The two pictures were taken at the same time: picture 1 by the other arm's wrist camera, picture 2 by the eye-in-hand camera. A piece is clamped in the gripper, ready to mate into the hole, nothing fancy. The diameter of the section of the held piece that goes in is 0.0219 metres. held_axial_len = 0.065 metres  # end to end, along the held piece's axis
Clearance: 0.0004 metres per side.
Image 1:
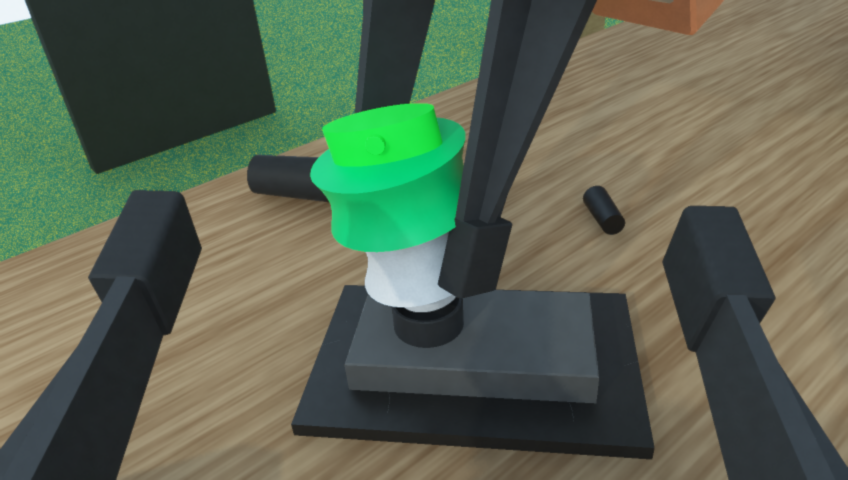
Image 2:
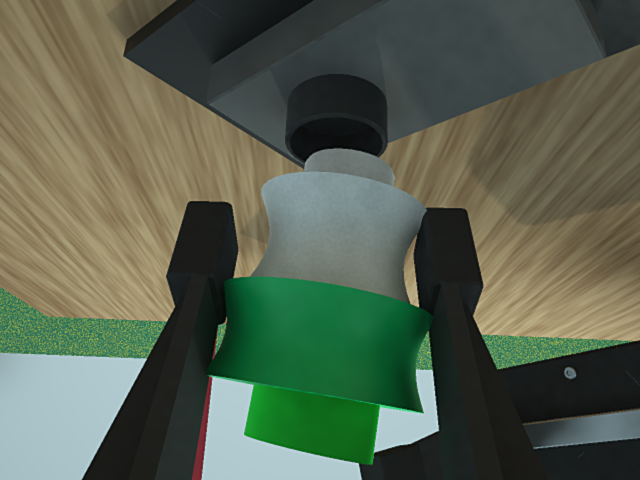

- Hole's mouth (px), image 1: [426, 299]
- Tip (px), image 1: [429, 292]
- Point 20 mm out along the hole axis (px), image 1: [422, 252]
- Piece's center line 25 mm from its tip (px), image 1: [411, 231]
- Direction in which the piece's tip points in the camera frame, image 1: [0.24, 0.82, 0.52]
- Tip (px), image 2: [350, 168]
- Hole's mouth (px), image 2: [336, 144]
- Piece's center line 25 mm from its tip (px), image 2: [333, 267]
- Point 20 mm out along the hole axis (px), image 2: [334, 218]
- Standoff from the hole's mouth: 6 mm
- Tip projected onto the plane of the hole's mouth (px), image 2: [350, 148]
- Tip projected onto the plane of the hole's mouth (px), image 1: [430, 305]

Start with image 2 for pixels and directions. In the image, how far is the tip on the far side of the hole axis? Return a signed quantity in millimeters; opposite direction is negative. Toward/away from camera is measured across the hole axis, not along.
1

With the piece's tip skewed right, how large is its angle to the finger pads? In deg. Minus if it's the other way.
8

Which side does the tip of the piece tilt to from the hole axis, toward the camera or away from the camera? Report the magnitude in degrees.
Toward, 6°

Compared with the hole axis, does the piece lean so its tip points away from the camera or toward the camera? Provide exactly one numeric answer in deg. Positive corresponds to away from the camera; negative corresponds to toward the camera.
-6

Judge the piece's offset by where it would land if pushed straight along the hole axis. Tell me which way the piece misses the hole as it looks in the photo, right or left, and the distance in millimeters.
Right, 4 millimeters

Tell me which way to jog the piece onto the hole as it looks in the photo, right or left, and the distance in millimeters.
Left, 4 millimeters

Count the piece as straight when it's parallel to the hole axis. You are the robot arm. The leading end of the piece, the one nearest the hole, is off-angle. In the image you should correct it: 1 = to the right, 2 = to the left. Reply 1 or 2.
2

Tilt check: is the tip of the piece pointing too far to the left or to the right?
right

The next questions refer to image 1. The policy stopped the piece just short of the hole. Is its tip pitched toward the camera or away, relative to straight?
Its tip is pitched toward the camera.
